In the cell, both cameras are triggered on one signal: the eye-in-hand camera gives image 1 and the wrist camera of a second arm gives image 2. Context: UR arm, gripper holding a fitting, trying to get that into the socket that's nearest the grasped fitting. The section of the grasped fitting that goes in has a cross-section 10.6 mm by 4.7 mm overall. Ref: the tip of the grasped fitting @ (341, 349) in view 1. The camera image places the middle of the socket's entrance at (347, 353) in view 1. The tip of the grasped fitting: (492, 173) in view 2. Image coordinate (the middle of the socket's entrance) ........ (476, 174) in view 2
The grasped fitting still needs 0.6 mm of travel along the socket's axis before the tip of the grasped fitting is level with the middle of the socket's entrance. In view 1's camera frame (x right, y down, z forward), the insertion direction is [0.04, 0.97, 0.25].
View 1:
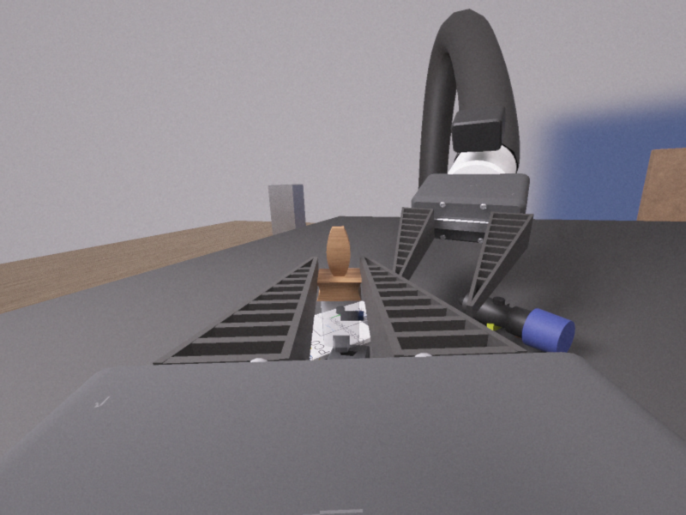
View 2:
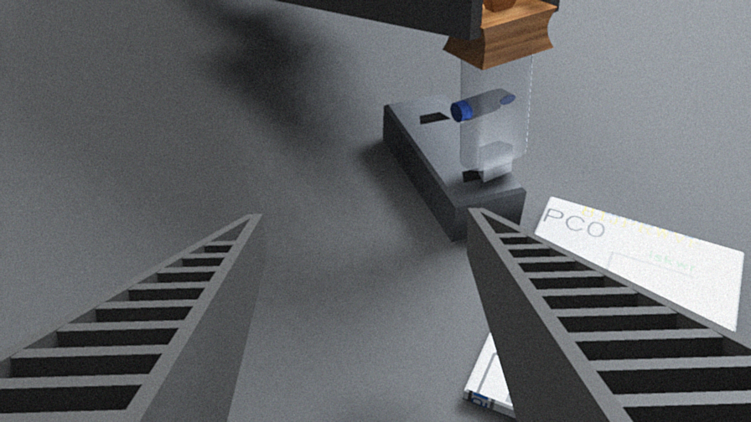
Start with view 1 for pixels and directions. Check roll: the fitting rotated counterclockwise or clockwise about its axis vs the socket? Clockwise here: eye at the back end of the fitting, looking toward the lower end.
Counterclockwise

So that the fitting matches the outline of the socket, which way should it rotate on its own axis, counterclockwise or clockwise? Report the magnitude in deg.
Clockwise, 10 deg

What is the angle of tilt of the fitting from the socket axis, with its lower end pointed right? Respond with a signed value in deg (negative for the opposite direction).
-1

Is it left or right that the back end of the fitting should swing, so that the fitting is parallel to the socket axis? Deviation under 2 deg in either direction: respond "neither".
neither

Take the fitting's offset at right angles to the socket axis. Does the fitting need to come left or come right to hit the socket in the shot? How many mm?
Right, 3.7 mm

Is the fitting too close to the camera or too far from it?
Too far

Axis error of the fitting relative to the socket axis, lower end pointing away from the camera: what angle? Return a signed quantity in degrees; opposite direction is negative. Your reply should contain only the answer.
+8

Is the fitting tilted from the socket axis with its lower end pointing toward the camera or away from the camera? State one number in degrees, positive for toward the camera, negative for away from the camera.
-8
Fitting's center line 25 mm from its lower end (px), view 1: (340, 315)
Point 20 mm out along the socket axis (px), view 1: (346, 323)
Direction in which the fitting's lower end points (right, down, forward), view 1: [0.02, 0.93, 0.37]
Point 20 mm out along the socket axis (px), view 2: (484, 119)
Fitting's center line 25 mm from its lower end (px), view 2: (495, 99)
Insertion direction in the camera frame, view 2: [-0.02, 0.76, 0.65]
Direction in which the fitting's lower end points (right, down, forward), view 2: [0.06, 0.82, 0.57]
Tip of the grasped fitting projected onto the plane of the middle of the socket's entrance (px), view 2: (492, 175)
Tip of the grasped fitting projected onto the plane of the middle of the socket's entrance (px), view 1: (341, 350)

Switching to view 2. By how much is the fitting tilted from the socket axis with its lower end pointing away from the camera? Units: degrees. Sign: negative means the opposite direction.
-5
